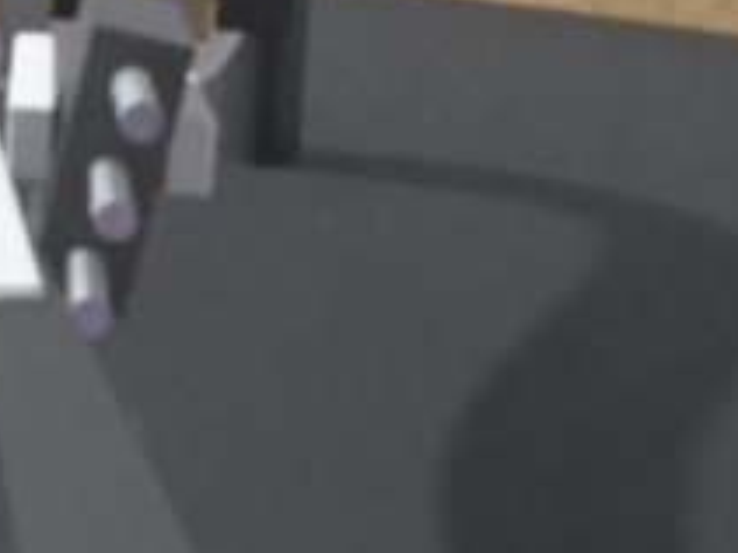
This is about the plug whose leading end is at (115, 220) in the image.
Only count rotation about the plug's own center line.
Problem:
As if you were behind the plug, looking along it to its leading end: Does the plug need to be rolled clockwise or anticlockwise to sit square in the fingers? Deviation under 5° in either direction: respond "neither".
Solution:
clockwise

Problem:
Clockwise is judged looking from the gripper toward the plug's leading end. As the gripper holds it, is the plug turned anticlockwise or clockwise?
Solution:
anticlockwise

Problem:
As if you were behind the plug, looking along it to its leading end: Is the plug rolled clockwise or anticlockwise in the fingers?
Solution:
anticlockwise

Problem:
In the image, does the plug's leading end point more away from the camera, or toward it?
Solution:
toward
